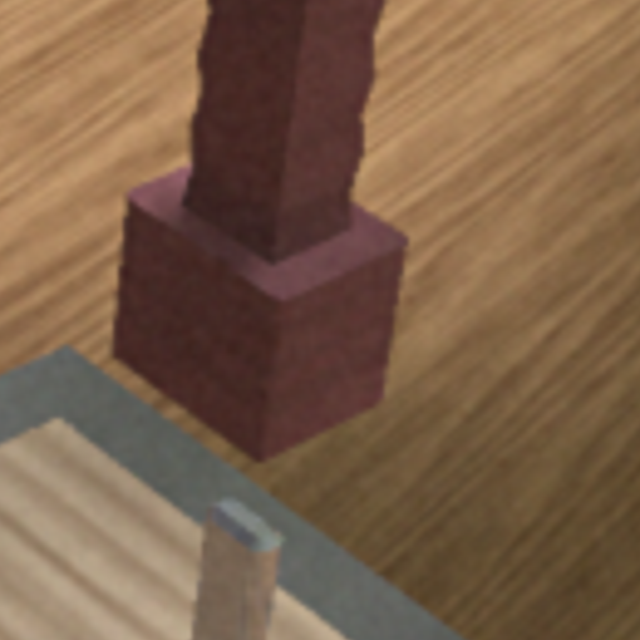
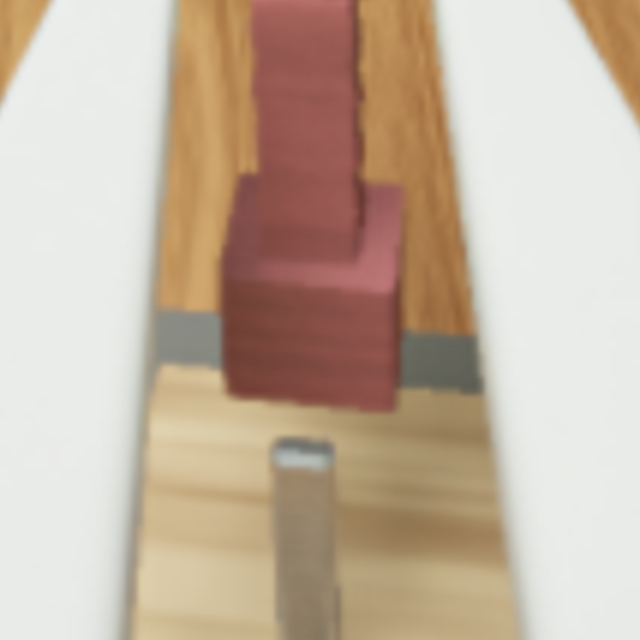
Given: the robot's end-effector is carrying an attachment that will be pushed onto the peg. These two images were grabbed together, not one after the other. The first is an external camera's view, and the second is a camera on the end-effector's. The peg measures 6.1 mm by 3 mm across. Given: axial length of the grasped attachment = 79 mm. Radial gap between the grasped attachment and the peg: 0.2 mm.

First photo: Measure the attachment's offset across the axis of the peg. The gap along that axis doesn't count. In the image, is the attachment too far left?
Yes
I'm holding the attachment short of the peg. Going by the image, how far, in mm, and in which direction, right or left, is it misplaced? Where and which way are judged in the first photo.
1.3 mm, left
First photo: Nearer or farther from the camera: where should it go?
nearer
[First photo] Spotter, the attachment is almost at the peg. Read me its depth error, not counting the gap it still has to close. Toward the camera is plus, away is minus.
-0.9 mm
